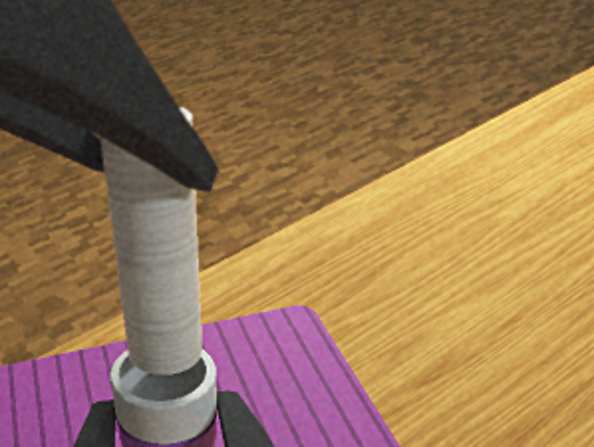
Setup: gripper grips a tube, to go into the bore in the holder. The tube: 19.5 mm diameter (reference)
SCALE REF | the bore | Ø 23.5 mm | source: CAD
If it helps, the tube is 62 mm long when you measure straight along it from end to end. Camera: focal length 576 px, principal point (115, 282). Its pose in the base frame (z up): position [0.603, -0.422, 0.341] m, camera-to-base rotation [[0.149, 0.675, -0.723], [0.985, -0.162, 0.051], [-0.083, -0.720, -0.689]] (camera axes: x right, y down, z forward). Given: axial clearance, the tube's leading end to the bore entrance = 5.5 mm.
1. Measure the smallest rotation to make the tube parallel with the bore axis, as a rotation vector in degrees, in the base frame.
[0, 0, 0]
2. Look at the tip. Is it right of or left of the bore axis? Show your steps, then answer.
Tip at (164, 350), bore at (162, 370)
Gap along the axis ≈ 5.5 mm
Pushed straight in, it lands at (166, 366)
Its miss has a component of 4.4 px right
Scale that way ≈ 3.74 px/mm
Offset = 4.4 / 3.74 = 1.2 mm
Answer: right
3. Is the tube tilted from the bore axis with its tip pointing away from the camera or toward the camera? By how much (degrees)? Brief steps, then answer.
If it were straight, the tube would be seen about 52° from end-on
It's seen about 52° from end-on
Its tail end leans 52 - 52 = 0°
Answer: 0°
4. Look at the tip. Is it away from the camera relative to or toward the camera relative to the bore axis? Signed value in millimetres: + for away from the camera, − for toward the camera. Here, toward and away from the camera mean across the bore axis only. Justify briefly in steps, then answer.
Tip at (164, 350), bore at (162, 370)
Gap along the axis ≈ 5.5 mm
Pushed straight in, it lands at (166, 366)
Its miss has a component of 3.5 px away from the camera
Scale that way ≈ 2.44 px/mm
Offset = 3.5 / 2.44 = 1.4 mm
Answer: 1.4
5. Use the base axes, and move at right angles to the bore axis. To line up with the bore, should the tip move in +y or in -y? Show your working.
Move right ≈ -1.2 mm, along [0.14, 0.99, 0.03]
Move away from the camera ≈ -1.4 mm, along [-0.97, 0.14, -0.21]
y: -1.2 × 0.99 + -1.4 × 0.14 = -1.4 mm
Answer: -y
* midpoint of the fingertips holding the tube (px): (156, 171)
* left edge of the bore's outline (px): (118, 373)
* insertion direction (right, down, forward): [0.11, 0.85, 0.52]
